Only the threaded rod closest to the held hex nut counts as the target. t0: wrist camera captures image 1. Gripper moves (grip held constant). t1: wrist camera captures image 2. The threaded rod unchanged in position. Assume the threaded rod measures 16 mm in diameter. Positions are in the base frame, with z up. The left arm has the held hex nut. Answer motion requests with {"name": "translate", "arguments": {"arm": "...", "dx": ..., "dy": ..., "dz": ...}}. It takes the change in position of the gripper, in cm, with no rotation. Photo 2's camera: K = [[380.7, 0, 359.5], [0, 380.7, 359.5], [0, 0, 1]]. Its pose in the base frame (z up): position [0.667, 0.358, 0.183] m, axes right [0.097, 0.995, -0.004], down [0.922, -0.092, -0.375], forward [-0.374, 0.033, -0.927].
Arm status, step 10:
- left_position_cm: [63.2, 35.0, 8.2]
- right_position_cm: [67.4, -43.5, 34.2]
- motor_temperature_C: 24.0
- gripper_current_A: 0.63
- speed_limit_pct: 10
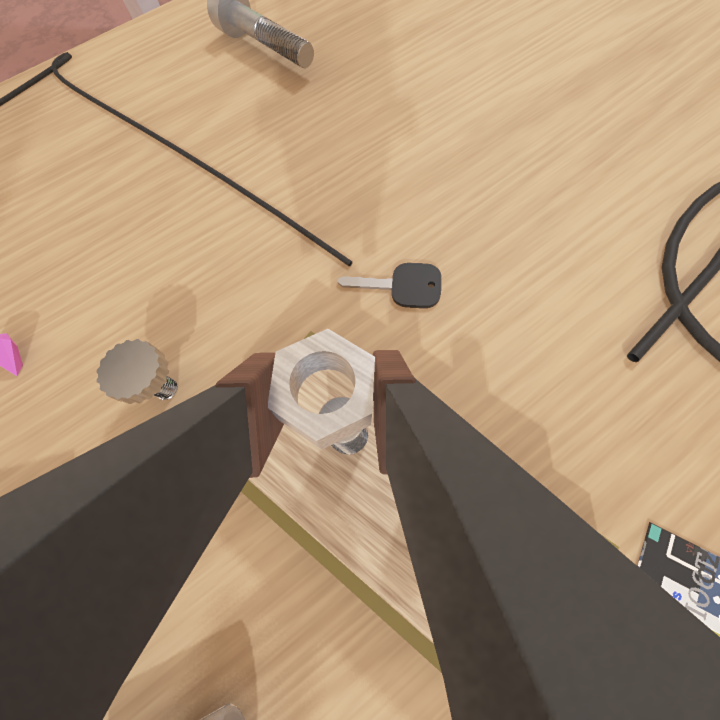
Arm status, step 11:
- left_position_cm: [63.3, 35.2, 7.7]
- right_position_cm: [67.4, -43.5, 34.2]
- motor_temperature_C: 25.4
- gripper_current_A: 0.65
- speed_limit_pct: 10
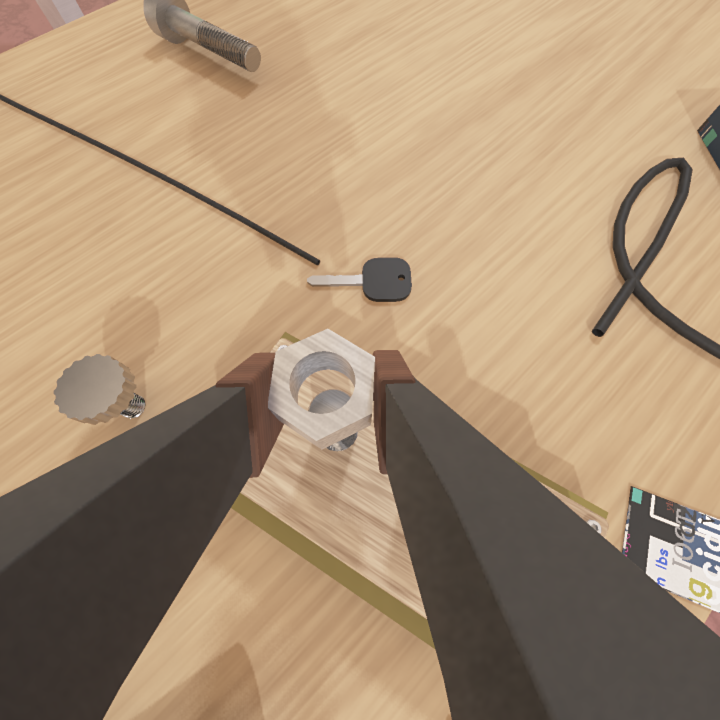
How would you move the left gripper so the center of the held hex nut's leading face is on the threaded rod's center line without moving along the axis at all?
{"name": "translate", "arguments": {"arm": "left", "dx": 0.1, "dy": 0.1, "dz": 0.0}}

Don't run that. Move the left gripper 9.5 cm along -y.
{"name": "translate", "arguments": {"arm": "left", "dx": 0.0, "dy": -9.5, "dz": 0.0}}
